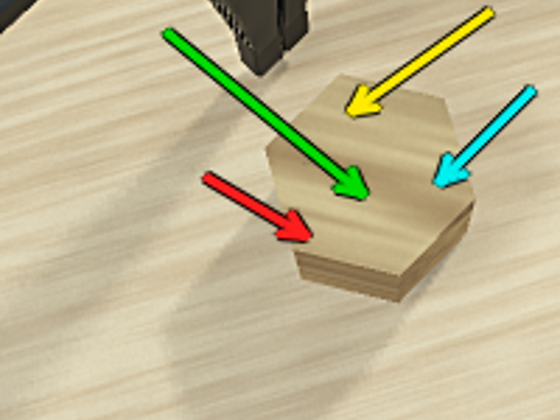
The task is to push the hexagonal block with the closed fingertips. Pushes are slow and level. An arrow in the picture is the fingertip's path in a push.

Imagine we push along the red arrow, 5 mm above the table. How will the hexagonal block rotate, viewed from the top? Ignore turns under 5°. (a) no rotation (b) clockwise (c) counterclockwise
c

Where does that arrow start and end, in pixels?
From (207, 177) to (305, 235)
